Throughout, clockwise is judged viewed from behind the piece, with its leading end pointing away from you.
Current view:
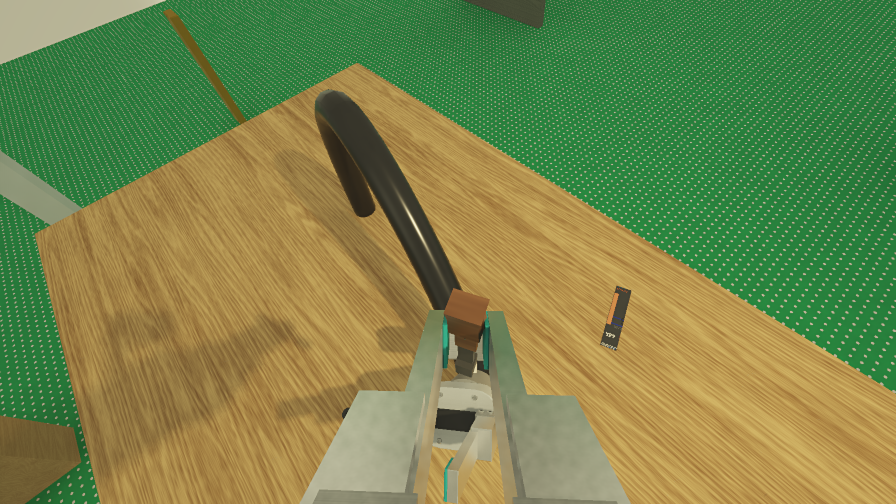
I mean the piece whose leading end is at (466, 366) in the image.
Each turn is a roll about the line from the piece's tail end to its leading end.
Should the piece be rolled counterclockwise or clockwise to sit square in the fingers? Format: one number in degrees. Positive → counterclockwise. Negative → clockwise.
18
